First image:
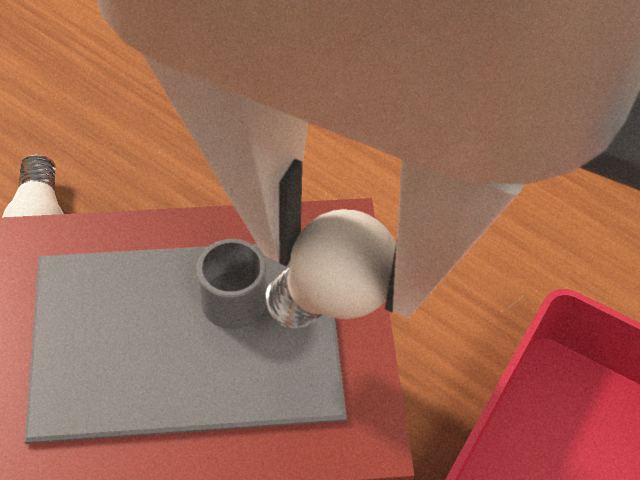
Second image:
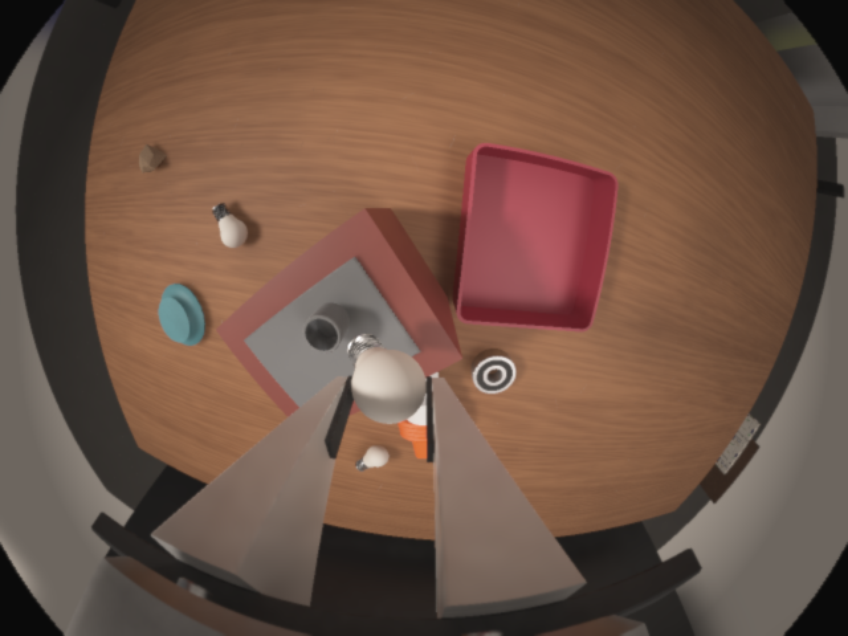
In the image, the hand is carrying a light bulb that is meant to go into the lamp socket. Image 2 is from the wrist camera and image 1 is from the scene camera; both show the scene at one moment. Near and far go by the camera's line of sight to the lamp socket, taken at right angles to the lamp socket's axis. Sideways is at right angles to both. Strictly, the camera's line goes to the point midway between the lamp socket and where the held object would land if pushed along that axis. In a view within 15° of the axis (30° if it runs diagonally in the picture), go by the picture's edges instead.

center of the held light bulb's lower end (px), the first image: (290, 301)
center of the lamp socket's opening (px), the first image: (231, 266)
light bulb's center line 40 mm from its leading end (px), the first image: (368, 247)
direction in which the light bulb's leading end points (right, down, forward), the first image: [-0.43, 0.33, 0.84]
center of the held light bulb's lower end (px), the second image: (363, 348)
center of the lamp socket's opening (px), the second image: (321, 335)
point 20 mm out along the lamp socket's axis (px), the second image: (304, 358)
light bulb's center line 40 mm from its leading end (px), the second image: (402, 405)
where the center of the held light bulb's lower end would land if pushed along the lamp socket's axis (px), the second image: (365, 344)
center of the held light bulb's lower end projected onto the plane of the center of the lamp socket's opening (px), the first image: (290, 309)

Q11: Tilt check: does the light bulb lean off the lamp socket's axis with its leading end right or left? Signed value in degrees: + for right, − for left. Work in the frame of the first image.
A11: -23

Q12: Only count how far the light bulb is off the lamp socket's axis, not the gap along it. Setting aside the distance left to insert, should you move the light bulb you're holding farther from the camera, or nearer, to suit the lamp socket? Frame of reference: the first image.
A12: Farther

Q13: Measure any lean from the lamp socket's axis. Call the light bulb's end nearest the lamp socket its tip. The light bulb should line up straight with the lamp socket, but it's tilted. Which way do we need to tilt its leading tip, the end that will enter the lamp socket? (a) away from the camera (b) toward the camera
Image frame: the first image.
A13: b

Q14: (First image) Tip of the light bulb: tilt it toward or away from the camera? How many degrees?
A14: Toward, 14°
